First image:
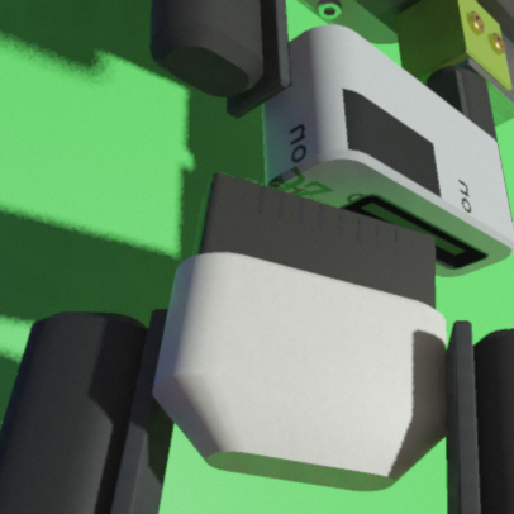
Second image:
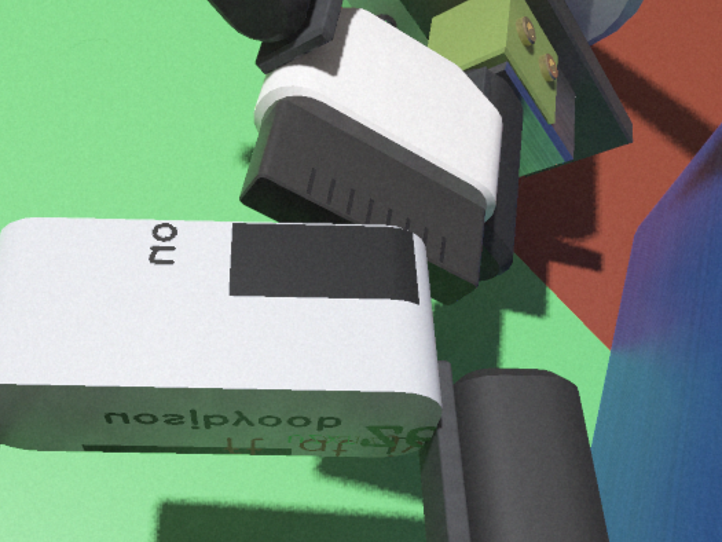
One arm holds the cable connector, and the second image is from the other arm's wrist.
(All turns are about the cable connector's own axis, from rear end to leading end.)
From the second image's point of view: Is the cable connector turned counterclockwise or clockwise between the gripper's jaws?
counterclockwise

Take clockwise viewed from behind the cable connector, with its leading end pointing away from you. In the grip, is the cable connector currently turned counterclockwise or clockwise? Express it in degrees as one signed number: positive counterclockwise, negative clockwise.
-23

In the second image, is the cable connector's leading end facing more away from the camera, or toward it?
toward

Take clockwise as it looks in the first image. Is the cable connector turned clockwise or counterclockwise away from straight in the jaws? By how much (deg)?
clockwise, 23°

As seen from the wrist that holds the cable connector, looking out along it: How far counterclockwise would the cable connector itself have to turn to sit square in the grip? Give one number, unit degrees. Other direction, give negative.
23
